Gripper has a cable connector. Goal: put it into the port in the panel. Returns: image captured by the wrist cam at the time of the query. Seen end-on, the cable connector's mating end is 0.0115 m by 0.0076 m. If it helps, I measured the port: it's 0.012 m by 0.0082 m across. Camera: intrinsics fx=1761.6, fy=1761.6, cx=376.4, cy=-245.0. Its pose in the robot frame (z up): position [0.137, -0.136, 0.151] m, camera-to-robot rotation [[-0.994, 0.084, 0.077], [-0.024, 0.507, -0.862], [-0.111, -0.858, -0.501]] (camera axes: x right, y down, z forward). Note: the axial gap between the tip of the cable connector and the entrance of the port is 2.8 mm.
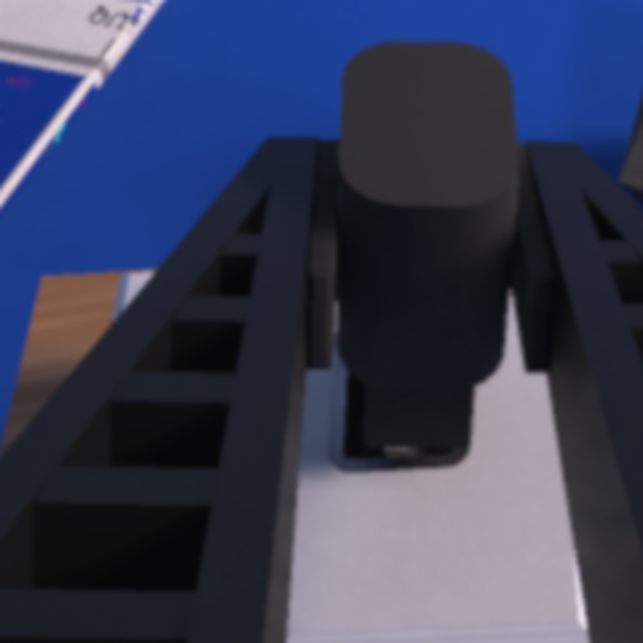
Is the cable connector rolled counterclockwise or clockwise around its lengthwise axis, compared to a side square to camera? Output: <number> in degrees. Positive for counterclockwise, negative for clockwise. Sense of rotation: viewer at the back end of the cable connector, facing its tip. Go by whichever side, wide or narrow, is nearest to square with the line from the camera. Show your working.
Across its tip, its midline runs from (364, 381) to (468, 383)
Square to the camera, that would run from (364, 379) to (468, 385)
So it's rolled about 3° counterclockwise
=> 3

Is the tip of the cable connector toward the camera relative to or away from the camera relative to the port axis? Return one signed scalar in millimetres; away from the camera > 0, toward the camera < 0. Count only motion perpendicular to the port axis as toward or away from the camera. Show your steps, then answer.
Tip at (416, 382), port at (400, 389)
Gap along the axis ≈ 2.8 mm
Pushed straight in, it lands at (420, 408)
Its miss has a component of 21.7 px toward the camera
Scale that way ≈ 11.02 px/mm
Offset = 21.7 / 11.02 = 2.0 mm
=> -2.0

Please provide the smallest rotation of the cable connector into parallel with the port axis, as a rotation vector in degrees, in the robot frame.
[1, 7, 0]

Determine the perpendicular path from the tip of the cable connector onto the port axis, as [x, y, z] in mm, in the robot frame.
[1.5, -1.8, 0.0]

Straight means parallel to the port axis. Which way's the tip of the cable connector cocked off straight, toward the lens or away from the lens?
Away

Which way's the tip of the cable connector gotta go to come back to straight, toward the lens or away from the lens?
Toward

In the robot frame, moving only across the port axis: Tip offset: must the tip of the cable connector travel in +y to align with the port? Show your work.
Move right ≈ -1.3 mm, along [-0.99, -0.13, 0.00]
Move away from the camera ≈ 2.0 mm, along [0.13, -0.99, 0.00]
y: -1.3 × -0.13 + 2.0 × -0.99 = -1.8 mm
=> no

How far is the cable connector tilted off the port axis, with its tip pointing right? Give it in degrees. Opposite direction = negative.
-7

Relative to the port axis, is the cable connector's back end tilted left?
no

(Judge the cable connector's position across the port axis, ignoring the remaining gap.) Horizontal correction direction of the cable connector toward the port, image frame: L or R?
L

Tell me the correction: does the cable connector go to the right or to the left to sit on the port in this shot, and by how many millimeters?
To the left, 1.3 millimeters

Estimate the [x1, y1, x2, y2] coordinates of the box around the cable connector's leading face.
[363, 318, 471, 451]

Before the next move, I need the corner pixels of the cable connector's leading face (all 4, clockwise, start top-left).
(365, 318), (466, 320), (471, 451), (363, 449)

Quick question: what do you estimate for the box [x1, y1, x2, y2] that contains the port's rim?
[342, 322, 455, 460]

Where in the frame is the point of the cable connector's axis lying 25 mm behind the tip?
(427, 128)

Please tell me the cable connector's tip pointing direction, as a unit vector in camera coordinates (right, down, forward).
[-0.02, 0.85, 0.52]

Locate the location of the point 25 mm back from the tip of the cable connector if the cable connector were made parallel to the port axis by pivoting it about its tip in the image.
(378, 123)
